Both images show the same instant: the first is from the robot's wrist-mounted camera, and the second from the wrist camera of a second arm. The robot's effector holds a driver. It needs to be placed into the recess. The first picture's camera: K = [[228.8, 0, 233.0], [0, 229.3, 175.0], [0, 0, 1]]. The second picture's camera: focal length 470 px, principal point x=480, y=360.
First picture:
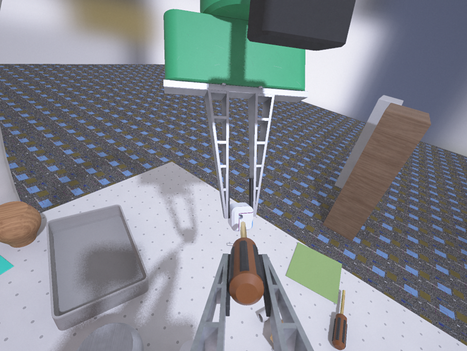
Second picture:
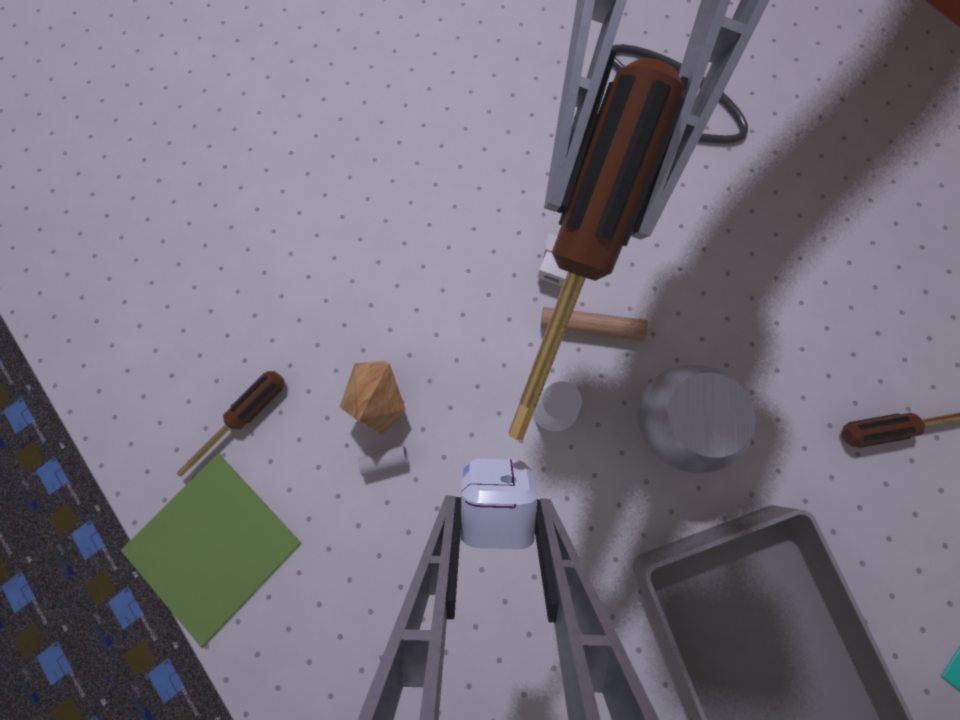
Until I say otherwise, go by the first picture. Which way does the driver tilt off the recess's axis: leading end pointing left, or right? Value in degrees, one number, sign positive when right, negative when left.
16
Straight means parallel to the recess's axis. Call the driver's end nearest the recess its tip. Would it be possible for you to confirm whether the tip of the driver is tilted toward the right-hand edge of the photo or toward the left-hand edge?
It is tilted toward the right-hand edge.
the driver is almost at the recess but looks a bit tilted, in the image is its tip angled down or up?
its tip is angled down.
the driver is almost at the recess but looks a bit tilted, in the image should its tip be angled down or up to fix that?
its tip should be angled up.
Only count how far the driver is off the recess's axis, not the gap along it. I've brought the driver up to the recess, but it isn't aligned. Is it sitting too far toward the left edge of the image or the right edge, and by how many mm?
The left edge, 1.5 mm
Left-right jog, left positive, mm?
-1.5 mm
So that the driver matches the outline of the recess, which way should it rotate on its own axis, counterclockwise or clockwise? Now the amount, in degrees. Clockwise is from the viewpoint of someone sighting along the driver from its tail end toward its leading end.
Can't tell exactly from this view: probably between 12° clockwise and 16° counterclockwise. A closer look or another angle would help.
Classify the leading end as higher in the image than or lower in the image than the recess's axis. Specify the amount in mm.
2.0 mm lower
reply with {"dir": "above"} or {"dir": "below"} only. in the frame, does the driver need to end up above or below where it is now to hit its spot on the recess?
{"dir": "above"}
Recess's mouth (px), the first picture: x=240, y=216
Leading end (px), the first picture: x=242, y=223
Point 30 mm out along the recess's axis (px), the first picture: x=251, y=228
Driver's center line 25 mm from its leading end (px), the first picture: x=243, y=234
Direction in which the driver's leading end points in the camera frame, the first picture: [0.02, -0.12, 0.99]
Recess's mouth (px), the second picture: x=508, y=479
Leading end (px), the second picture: x=515, y=436
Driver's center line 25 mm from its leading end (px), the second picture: x=546, y=354
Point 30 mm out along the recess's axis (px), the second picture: x=513, y=376
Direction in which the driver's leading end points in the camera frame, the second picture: [-0.31, 0.91, 0.26]
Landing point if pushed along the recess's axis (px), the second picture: x=513, y=475
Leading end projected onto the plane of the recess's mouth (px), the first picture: x=239, y=219
